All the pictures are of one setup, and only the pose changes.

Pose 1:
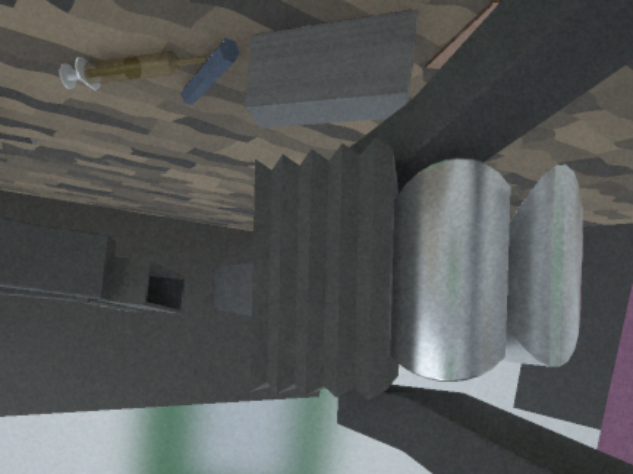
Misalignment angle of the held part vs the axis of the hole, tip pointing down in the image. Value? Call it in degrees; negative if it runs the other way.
7

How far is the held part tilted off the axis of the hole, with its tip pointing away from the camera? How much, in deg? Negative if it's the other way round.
9
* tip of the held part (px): (233, 294)
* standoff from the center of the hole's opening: 27 mm

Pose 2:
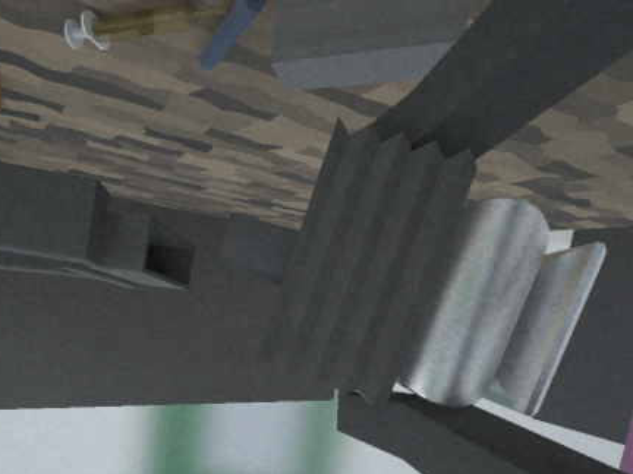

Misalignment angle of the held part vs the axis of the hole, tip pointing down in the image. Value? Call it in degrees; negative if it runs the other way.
-11

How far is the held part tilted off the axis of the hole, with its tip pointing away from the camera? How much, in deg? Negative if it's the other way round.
-7
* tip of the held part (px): (231, 245)
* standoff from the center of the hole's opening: 17 mm

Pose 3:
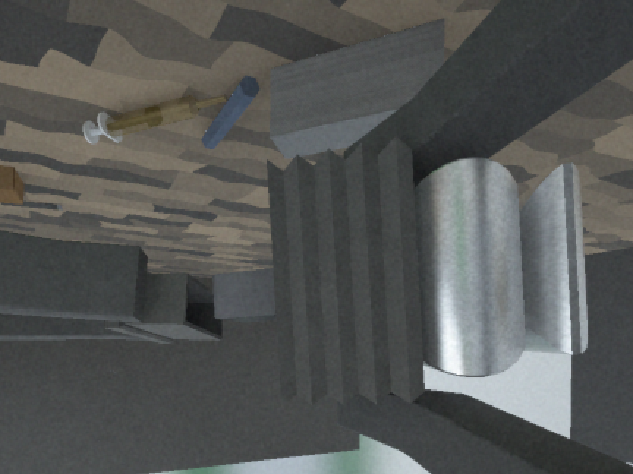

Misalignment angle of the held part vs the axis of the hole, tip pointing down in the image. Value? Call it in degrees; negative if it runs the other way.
5

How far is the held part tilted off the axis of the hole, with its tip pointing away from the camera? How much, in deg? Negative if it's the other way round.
-5
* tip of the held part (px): (227, 301)
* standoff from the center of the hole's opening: 9 mm

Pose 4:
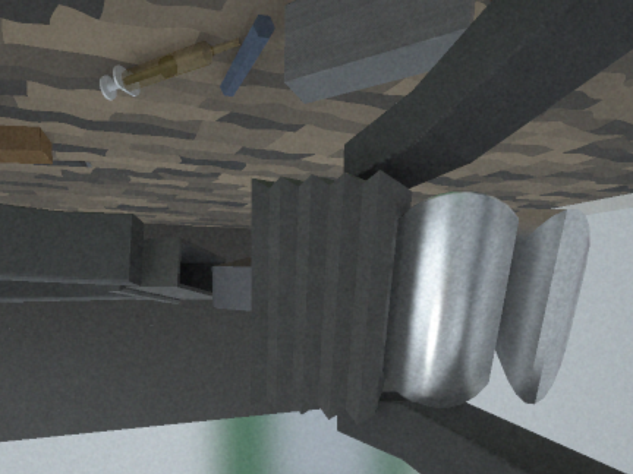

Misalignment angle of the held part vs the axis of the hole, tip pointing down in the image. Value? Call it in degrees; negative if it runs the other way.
-3
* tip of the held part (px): (233, 279)
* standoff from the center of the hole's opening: 12 mm
